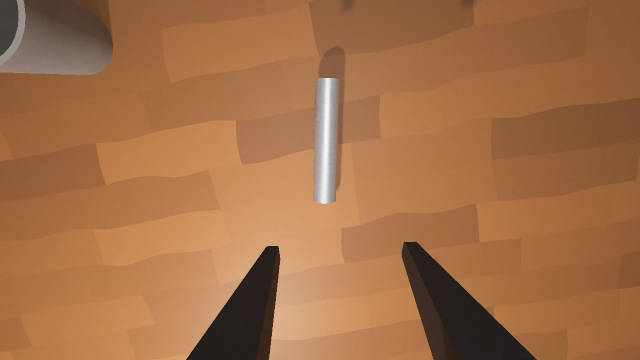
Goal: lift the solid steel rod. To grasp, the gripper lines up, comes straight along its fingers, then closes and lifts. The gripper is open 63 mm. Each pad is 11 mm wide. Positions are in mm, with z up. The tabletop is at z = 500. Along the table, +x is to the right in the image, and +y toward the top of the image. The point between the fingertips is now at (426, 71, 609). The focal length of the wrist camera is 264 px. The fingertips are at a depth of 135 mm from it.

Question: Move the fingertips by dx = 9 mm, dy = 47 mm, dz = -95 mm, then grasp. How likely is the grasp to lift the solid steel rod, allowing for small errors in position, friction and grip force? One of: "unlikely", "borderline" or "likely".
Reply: borderline

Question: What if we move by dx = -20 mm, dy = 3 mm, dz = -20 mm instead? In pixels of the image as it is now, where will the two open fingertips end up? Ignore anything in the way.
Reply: (249, 230) and (358, 227)

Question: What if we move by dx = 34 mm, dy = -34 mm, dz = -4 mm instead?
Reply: (344, 304) and (458, 300)
